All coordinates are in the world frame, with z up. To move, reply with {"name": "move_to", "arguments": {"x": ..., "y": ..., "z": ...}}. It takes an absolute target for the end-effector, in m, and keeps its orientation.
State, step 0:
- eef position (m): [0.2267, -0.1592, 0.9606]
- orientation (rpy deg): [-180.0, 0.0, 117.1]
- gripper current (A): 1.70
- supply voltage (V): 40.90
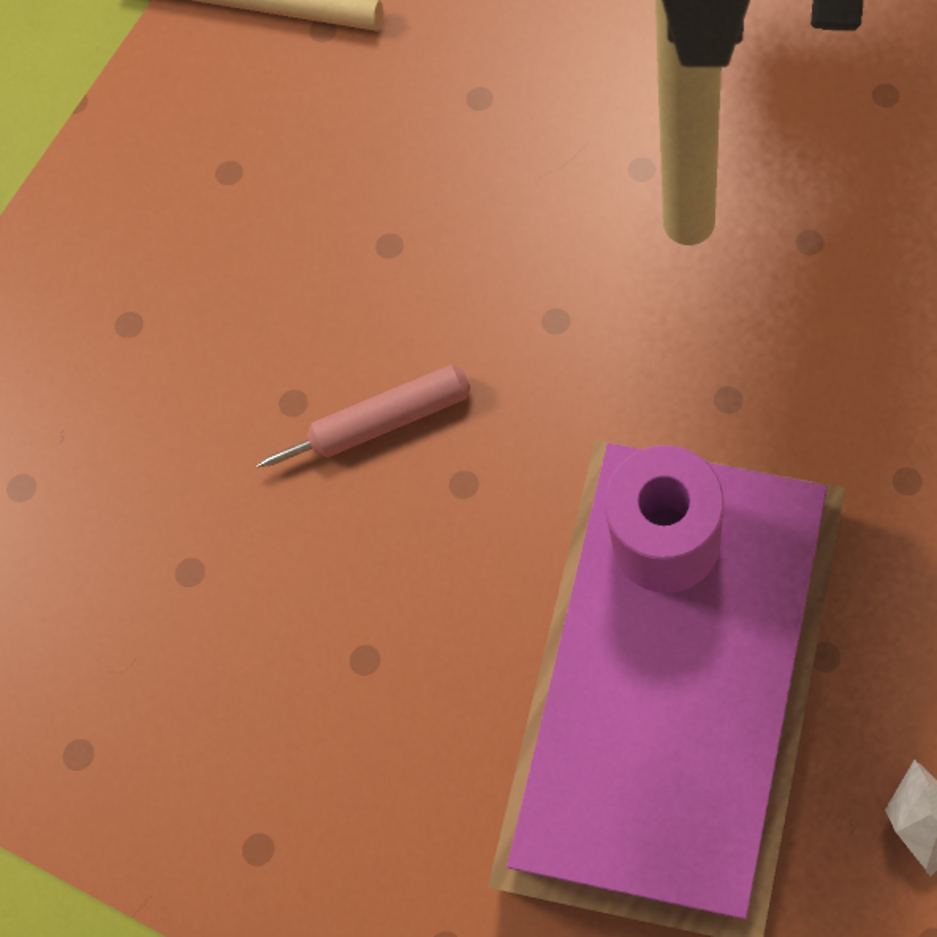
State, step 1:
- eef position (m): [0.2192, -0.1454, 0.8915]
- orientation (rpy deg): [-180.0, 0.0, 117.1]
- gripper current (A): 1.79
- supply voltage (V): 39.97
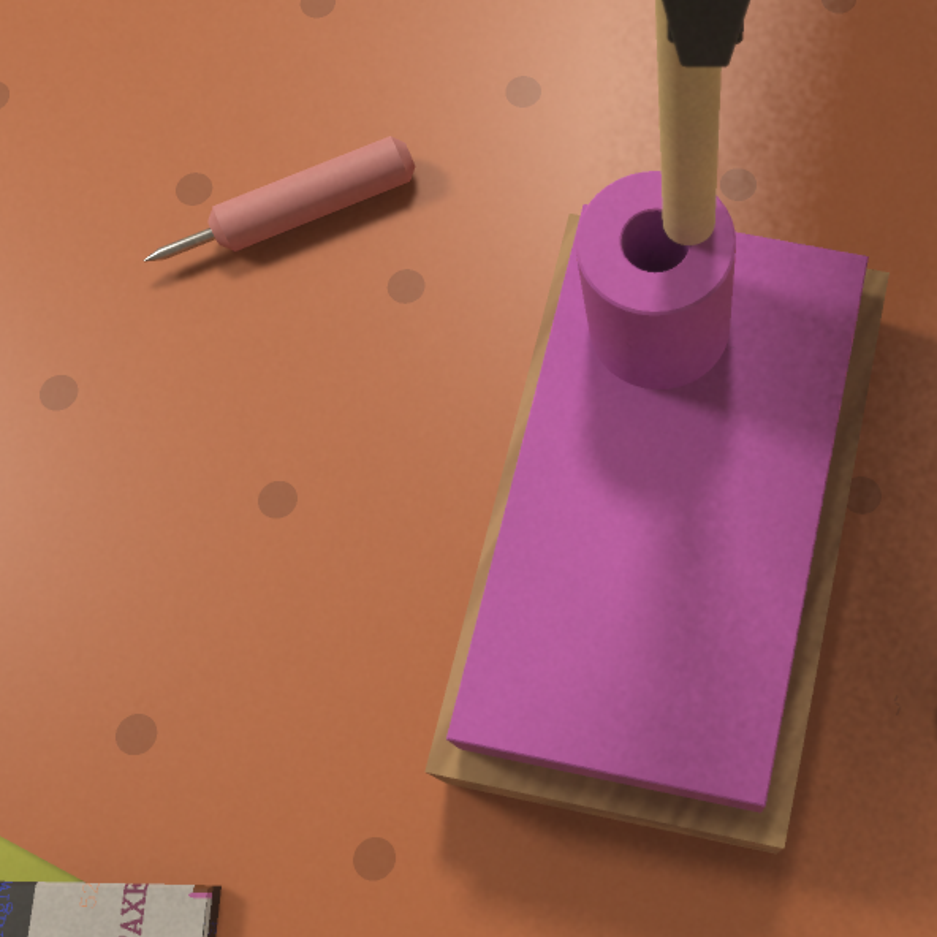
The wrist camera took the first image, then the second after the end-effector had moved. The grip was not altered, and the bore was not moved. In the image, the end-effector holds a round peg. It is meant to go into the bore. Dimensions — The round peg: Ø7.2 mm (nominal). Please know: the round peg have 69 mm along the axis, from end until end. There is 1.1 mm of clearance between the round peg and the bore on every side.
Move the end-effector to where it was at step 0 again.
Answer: {"name": "move_to", "arguments": {"x": 0.2267, "y": -0.1592, "z": 0.9606}}
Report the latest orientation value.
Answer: [-180.0, 0.0, 117.1]
